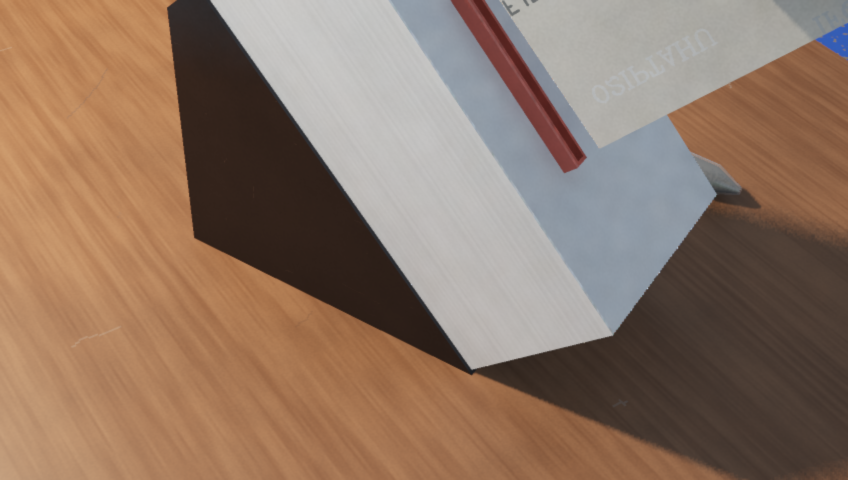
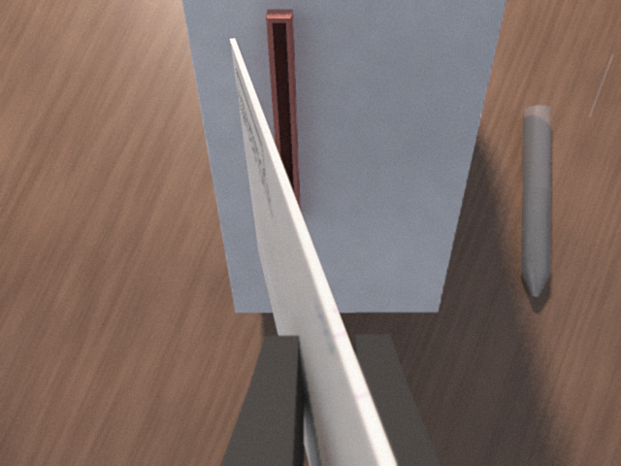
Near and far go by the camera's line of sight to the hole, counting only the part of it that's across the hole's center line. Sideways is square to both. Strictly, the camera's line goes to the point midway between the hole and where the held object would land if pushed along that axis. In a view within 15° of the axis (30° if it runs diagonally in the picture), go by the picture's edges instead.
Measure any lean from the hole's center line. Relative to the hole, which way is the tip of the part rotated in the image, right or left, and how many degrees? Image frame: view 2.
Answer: Left, 13.6 degrees

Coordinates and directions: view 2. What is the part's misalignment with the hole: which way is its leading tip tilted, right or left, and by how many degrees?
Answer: Left, 13.6 degrees

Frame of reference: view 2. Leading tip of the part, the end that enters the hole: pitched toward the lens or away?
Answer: Away

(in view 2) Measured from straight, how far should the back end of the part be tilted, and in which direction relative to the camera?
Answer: 3.7°, away from the camera

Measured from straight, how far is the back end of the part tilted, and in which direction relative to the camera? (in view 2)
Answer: 3.7°, toward the camera

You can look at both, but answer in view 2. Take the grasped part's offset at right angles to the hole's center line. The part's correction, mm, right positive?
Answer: 8 mm

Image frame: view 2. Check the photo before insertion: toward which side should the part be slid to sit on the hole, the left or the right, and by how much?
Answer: The right, 8 mm
